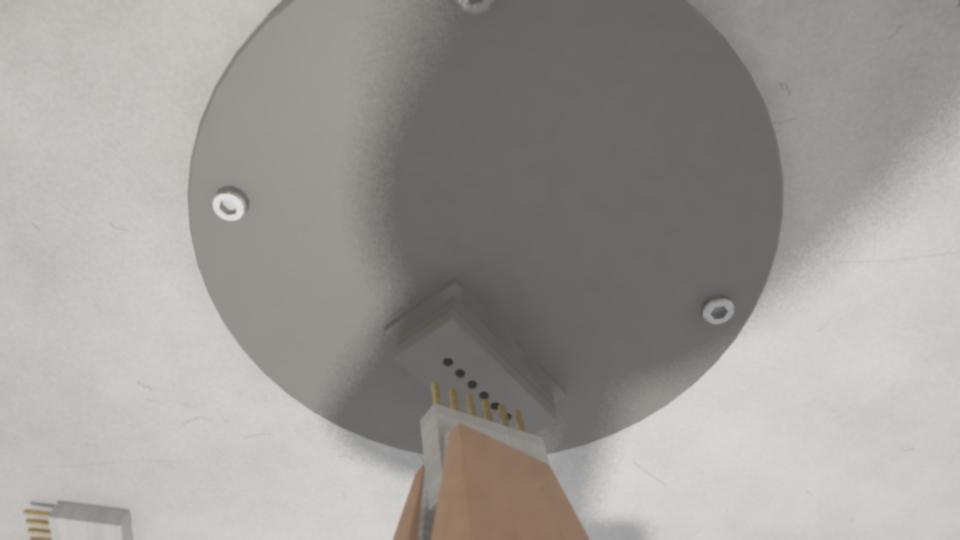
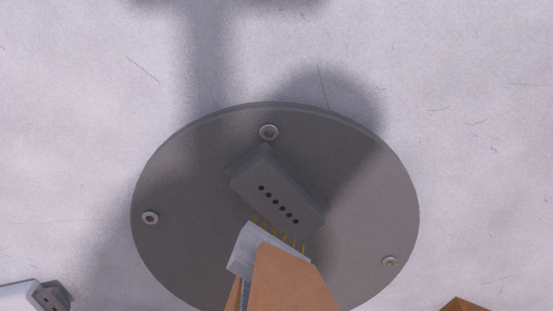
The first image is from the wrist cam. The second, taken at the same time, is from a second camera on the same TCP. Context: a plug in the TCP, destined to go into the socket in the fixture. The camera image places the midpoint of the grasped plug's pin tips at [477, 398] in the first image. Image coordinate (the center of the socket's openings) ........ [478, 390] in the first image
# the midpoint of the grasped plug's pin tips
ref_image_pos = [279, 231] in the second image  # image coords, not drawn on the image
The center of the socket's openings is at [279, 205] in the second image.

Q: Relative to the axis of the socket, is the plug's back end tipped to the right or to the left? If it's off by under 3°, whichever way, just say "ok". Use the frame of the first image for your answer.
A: Right
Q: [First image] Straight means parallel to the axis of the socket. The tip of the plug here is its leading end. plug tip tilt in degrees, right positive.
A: -9
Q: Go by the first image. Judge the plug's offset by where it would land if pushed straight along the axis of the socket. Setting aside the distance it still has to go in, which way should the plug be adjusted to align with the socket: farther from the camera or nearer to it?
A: Farther
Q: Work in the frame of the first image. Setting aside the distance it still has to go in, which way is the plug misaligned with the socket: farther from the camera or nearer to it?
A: Nearer
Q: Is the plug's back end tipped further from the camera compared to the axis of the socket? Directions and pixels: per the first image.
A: Yes
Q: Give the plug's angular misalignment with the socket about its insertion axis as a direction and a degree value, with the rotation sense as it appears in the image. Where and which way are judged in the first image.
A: anticlockwise 18 deg
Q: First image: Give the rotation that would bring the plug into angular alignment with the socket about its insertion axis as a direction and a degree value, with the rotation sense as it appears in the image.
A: clockwise 18 deg
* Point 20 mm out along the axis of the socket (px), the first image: [477, 473]
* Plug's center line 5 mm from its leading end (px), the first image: [481, 421]
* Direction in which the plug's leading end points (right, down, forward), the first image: [-0.15, -0.61, 0.78]
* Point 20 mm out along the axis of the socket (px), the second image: [279, 251]
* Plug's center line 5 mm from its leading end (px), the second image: [276, 241]
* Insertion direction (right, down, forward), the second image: [0.00, -0.52, 0.85]
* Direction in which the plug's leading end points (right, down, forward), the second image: [0.15, -0.43, 0.89]
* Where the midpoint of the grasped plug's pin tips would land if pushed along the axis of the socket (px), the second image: [279, 216]
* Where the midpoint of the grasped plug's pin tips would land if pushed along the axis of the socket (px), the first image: [477, 373]
